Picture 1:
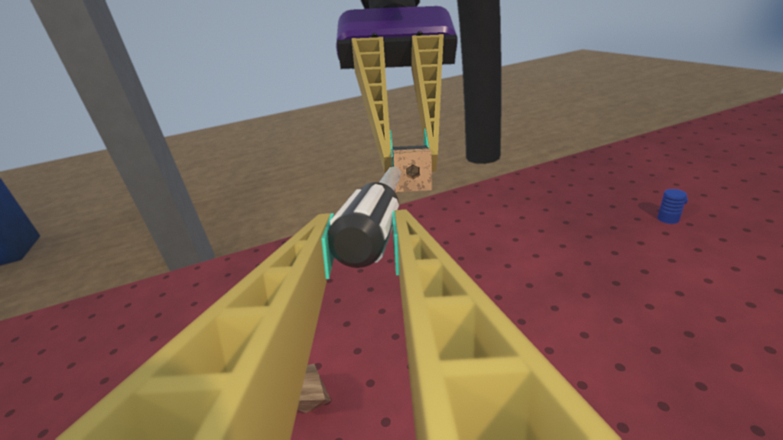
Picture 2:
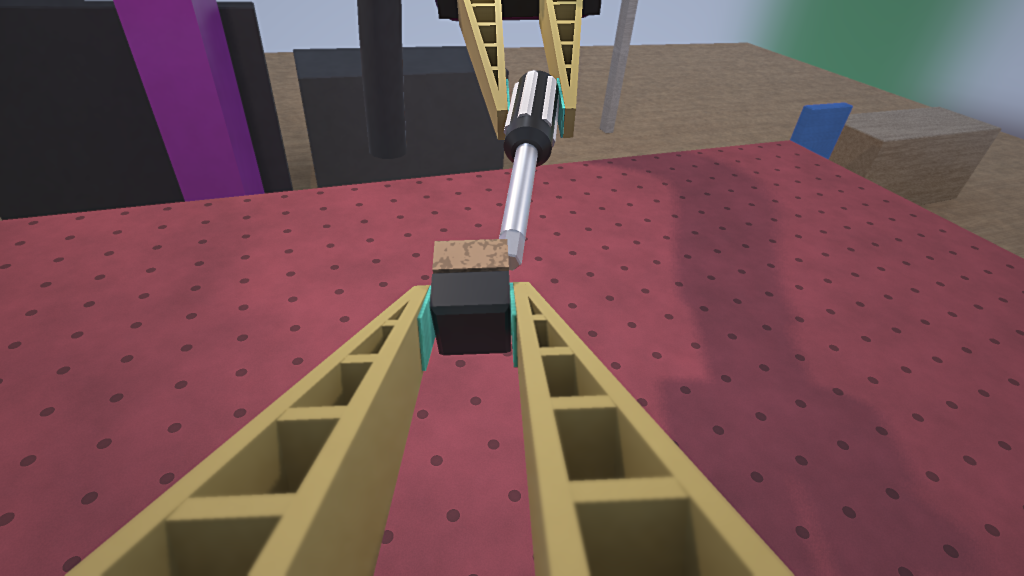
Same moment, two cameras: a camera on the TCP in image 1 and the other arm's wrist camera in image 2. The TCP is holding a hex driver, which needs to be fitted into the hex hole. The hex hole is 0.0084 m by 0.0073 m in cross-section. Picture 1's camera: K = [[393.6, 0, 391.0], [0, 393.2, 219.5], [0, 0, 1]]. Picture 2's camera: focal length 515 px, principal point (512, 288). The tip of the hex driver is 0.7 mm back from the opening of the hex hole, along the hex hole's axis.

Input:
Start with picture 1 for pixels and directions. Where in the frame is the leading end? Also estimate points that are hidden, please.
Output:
(394, 172)

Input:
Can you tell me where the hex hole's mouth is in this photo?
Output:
(413, 172)

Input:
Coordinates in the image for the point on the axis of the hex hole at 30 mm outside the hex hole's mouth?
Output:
(418, 185)

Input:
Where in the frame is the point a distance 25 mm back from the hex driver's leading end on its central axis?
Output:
(387, 184)

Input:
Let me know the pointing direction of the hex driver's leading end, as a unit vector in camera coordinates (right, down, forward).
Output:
[0.13, -0.32, 0.94]

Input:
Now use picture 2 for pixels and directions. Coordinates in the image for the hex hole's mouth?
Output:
(473, 266)

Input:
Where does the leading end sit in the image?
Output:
(508, 262)

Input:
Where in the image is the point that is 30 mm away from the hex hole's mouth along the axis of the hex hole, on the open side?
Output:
(474, 198)

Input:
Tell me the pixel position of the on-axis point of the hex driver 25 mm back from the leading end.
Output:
(517, 205)

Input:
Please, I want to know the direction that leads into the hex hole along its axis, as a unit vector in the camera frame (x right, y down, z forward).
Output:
[0.04, 0.76, -0.65]

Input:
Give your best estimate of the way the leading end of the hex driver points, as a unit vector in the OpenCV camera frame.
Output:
[-0.12, 0.76, -0.64]

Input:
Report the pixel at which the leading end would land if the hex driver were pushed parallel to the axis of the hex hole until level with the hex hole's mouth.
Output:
(508, 264)

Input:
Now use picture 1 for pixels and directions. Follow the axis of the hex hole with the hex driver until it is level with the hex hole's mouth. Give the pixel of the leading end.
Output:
(394, 172)

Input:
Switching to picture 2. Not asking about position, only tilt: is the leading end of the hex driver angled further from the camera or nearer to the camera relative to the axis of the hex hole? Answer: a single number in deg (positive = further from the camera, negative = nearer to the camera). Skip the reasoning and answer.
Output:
0.5

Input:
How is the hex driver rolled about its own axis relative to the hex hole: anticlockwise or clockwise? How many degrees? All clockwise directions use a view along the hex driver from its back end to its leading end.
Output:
22.2 deg clockwise

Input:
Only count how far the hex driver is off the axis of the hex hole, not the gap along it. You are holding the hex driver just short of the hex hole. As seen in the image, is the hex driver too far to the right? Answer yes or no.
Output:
Yes

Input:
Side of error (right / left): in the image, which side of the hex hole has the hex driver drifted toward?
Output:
Right

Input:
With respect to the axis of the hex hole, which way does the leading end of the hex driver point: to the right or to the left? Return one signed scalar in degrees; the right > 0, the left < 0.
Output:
-9.2

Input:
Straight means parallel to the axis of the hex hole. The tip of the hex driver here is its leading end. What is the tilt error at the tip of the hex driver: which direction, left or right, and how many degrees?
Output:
Left, 9.2°
